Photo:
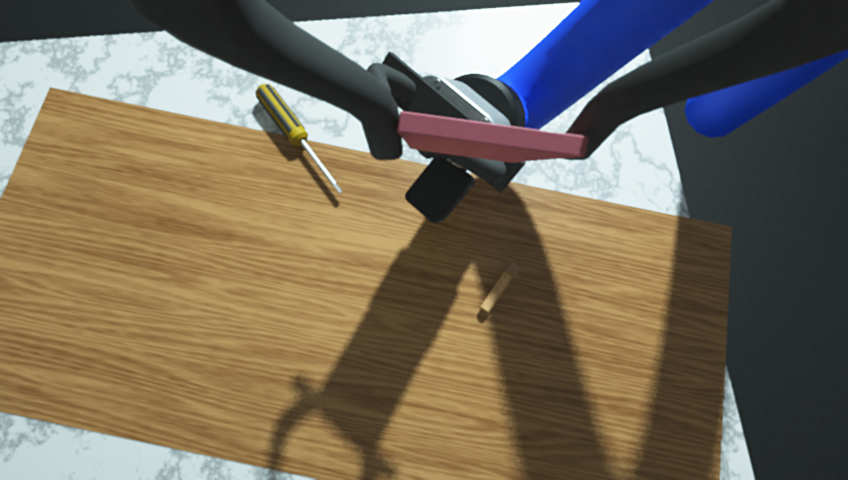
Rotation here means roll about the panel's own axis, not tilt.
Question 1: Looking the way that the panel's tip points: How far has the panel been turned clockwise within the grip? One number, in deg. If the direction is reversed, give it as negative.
+8
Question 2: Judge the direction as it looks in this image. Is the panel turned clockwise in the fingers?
yes
